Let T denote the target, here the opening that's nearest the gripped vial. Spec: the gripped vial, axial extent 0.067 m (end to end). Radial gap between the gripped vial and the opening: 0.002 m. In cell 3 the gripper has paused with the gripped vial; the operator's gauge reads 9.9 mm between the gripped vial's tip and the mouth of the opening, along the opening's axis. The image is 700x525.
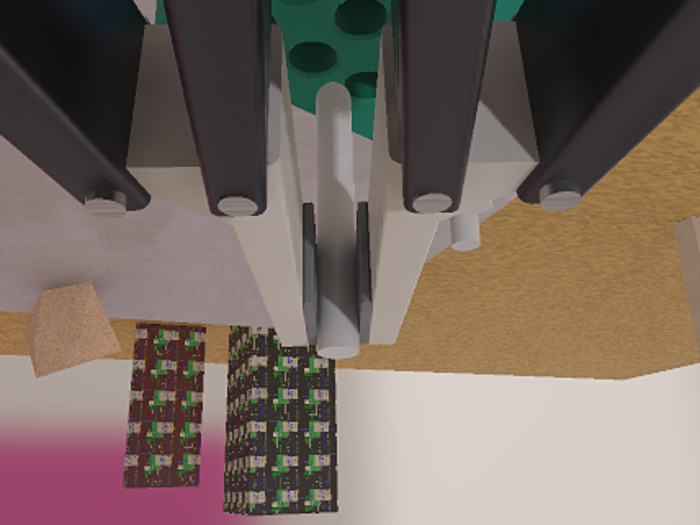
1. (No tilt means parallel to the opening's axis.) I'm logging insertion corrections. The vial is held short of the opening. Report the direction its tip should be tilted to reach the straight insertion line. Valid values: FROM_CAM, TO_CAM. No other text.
TO_CAM
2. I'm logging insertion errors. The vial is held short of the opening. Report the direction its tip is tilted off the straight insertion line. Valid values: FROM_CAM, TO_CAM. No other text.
FROM_CAM
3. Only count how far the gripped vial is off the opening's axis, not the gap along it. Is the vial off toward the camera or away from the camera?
toward the camera
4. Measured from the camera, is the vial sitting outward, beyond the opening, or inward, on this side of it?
Inward
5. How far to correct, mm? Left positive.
5 mm
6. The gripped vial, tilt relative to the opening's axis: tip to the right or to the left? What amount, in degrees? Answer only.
0°
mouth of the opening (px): (312, 60)
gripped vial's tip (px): (333, 86)
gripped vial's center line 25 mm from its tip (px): (334, 174)
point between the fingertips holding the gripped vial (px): (337, 298)
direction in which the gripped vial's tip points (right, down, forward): [-0.03, -0.92, 0.39]
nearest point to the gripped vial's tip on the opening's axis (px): (313, 94)
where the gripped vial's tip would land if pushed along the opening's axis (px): (332, 52)
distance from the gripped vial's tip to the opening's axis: 6 mm
